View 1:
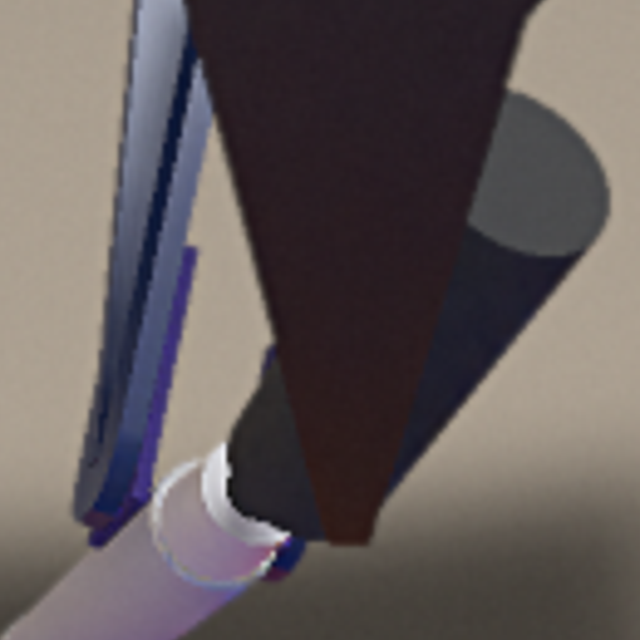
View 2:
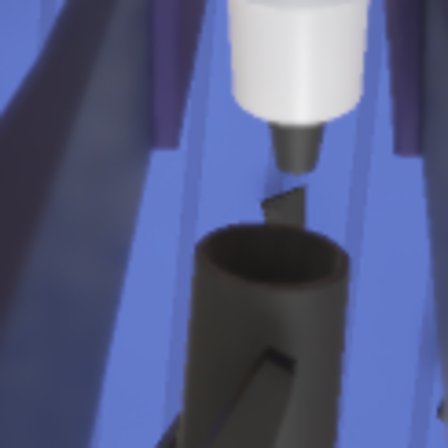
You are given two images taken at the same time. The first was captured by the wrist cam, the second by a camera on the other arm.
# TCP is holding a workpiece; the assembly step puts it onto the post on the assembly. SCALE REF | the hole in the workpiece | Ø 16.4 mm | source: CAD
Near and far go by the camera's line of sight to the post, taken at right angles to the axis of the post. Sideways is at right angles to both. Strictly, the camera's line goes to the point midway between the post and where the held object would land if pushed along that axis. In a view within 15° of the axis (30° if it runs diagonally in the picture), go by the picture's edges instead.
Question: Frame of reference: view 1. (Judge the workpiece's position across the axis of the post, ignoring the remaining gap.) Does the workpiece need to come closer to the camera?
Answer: No.
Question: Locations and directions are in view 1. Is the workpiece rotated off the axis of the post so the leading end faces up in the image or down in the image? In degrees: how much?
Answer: down, 9.3°
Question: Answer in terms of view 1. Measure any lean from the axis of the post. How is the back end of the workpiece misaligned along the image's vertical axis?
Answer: Tilted up
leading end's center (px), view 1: (304, 469)
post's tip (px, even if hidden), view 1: (282, 467)
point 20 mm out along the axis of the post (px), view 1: (353, 407)
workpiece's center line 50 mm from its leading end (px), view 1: (509, 180)
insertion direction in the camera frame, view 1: [-0.42, 0.25, 0.87]
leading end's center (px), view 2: (272, 253)
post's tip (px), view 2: (296, 163)
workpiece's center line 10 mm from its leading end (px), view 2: (265, 338)
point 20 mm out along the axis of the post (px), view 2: (295, 325)
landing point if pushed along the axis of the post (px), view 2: (273, 129)
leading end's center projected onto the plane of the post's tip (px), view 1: (251, 513)
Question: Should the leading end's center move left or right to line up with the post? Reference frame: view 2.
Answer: right
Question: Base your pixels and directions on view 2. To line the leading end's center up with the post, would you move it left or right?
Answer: right
